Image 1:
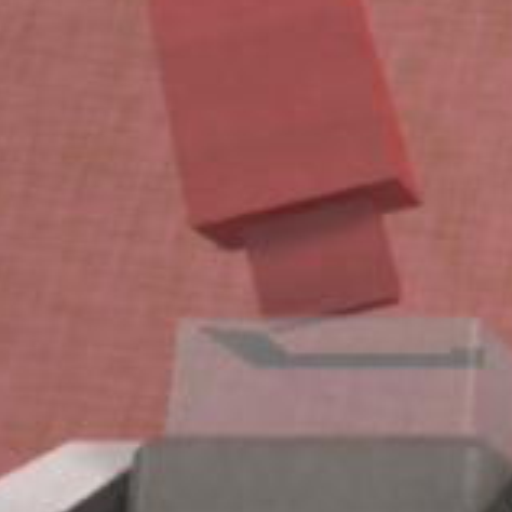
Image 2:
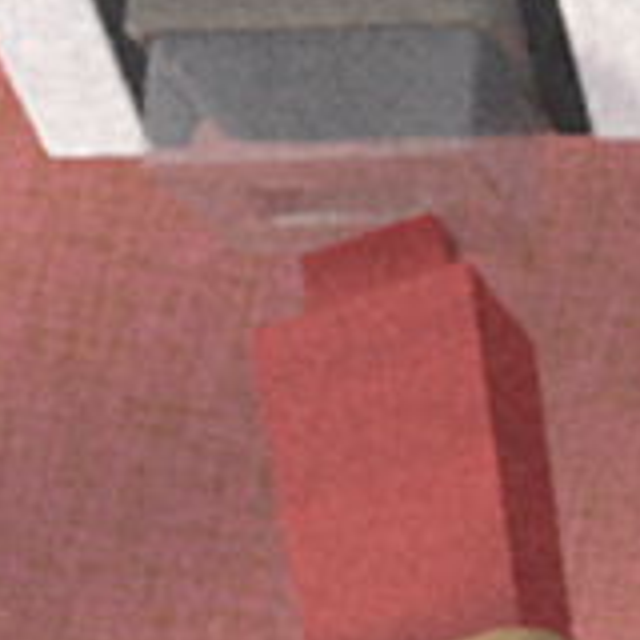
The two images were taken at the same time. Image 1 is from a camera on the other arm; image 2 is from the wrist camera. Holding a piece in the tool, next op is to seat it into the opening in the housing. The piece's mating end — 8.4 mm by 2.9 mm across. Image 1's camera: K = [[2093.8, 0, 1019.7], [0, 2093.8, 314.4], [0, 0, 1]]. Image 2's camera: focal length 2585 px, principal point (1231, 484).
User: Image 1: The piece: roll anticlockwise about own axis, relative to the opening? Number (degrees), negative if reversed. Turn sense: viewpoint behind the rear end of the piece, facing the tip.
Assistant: 5

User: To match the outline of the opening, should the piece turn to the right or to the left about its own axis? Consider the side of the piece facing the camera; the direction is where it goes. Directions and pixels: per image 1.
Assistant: left

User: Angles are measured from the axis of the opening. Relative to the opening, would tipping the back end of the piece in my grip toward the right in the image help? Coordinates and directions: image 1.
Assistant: Yes

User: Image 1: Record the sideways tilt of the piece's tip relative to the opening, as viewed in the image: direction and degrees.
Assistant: Right, 18°

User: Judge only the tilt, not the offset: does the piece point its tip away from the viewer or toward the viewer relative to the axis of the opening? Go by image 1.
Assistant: away

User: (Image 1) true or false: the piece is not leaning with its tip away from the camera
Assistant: false

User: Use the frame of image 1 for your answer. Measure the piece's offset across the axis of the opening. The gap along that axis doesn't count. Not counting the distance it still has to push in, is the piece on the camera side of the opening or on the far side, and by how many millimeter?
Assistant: On the far side, 1 mm.

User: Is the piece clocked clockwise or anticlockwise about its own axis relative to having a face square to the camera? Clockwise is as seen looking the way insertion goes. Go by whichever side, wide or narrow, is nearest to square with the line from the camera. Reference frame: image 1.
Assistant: clockwise
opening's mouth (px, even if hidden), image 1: (360, 342)
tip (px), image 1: (335, 315)
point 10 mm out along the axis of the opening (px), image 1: (373, 195)
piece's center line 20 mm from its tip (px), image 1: (263, 24)
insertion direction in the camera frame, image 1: [0.00, 0.96, -0.27]
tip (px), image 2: (379, 244)
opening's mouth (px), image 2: (341, 206)
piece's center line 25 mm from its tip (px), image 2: (438, 614)
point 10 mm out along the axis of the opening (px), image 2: (326, 366)
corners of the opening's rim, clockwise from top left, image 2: (246, 194), (411, 189), (434, 218), (273, 223)
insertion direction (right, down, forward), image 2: [-0.02, -0.95, 0.31]
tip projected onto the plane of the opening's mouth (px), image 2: (382, 211)
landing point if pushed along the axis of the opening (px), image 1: (332, 346)
